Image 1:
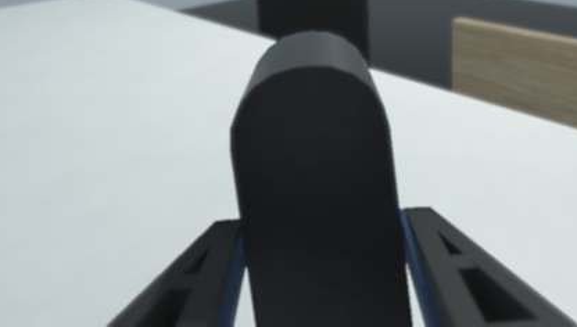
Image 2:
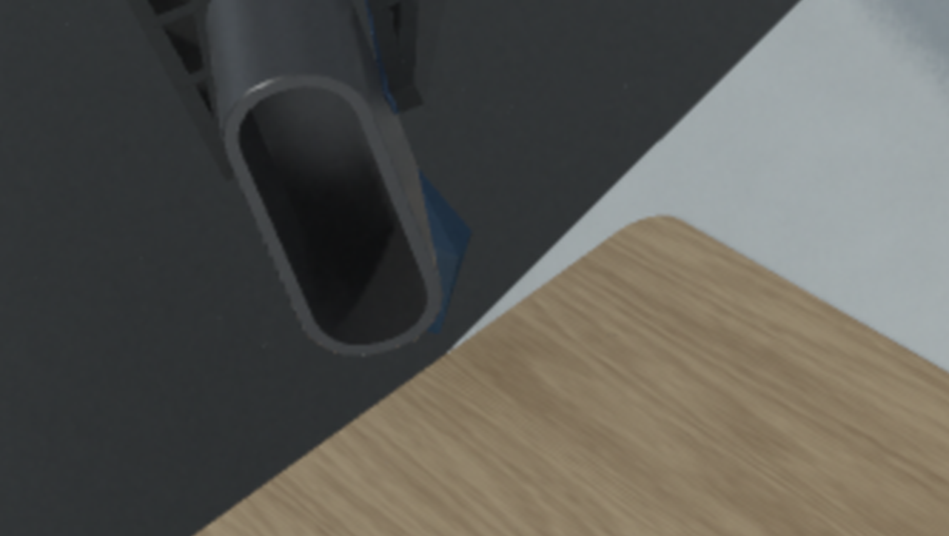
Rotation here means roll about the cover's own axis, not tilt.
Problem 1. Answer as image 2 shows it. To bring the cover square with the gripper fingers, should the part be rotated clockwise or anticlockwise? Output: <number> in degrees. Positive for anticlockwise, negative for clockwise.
+4.9
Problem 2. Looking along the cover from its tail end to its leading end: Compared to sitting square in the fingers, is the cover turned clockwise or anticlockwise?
anticlockwise
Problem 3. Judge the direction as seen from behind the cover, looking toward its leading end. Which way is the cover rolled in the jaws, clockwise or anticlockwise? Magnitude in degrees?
4.9° anticlockwise
